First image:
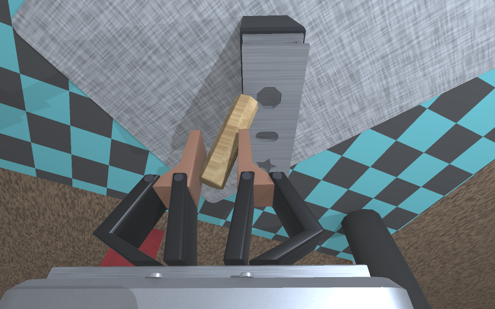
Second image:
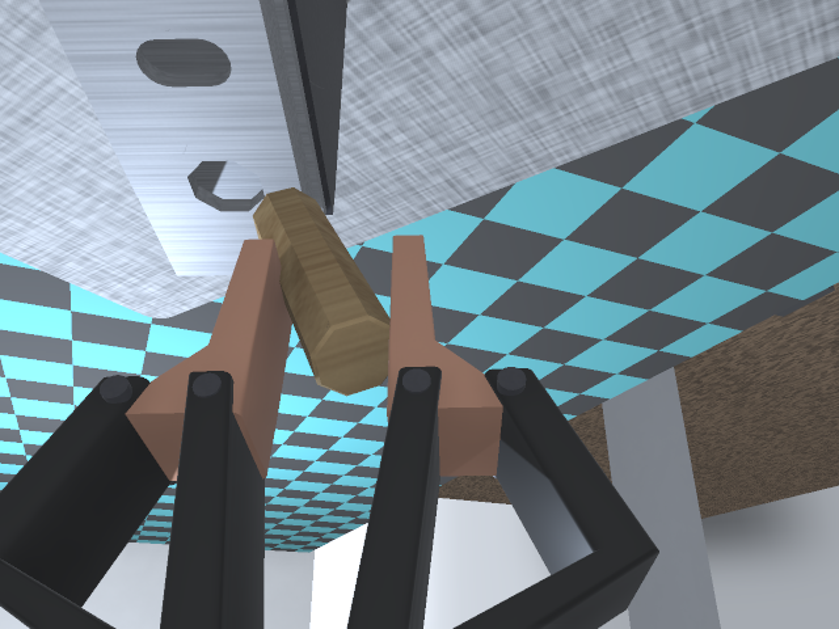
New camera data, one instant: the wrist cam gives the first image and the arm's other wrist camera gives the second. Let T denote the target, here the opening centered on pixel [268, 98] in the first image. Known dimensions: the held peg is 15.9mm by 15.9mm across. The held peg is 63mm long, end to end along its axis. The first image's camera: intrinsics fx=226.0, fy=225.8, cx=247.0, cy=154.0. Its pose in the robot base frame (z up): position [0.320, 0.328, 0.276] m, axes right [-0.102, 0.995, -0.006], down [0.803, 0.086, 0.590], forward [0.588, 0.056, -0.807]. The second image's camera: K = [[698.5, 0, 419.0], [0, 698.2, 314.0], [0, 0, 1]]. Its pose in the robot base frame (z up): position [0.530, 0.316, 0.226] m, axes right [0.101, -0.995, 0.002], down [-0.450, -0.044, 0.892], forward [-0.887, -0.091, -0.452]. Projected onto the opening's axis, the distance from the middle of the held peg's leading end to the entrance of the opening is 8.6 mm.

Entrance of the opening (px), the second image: (226, 187)
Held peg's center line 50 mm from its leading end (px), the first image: (218, 164)
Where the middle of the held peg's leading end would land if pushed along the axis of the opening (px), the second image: (290, 193)
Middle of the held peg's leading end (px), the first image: (247, 101)
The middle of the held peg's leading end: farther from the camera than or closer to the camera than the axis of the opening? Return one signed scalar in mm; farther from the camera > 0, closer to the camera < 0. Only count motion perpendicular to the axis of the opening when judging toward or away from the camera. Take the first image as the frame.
-3.6
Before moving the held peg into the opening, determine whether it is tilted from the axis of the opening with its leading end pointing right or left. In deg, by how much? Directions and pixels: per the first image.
Right, 22 degrees
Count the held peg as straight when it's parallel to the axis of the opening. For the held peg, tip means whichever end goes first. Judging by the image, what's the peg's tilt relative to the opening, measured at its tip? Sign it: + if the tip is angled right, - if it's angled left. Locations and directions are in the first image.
22°
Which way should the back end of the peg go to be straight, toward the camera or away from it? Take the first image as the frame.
Toward the camera, by 22°.
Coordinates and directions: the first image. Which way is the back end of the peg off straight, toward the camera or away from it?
Away from the camera, by 22°.
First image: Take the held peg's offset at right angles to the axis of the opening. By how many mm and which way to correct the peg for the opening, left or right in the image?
15.5 mm right
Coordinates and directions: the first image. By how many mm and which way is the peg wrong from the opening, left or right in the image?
15.5 mm left
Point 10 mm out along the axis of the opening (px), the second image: (220, 216)
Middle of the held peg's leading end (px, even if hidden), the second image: (286, 218)
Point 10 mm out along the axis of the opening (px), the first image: (269, 105)
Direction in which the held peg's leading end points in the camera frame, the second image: [-0.35, -0.50, 0.79]
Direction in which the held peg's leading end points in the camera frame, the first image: [0.35, -0.86, 0.36]
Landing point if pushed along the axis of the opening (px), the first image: (247, 95)
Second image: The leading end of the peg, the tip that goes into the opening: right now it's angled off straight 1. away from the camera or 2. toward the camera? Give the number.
1
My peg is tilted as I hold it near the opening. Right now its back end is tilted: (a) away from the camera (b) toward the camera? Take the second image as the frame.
b
